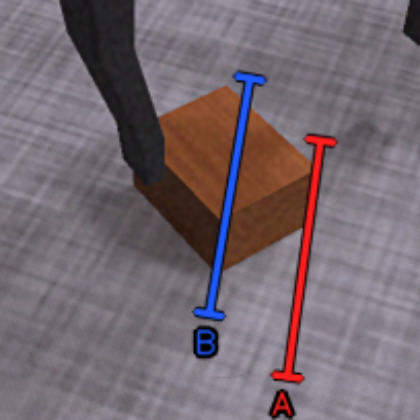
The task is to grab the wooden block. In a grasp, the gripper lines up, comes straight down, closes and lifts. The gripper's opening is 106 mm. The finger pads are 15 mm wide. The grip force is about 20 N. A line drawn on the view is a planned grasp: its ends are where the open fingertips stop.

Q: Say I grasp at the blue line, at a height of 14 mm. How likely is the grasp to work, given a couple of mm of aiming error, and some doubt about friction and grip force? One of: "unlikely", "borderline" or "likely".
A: likely
